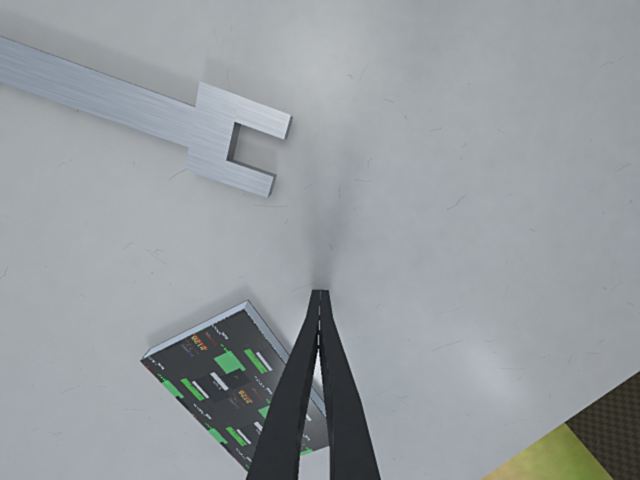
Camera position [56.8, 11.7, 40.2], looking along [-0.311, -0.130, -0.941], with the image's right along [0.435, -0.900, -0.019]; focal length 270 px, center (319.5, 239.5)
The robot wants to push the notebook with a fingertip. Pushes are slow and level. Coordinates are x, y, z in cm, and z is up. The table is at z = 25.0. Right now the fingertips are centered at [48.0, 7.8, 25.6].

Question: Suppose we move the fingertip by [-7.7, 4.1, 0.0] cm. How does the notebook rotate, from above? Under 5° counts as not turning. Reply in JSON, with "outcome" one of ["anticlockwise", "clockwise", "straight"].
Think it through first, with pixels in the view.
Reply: The push goes from [319, 304] to [219, 367].
In the view, it goes mostly left.
The center of mass is at [249, 396].
The push's line passes above the center of mass.
Pushing left, above the center of mass, turns it counterclockwise.
Answer: {"outcome": "anticlockwise"}
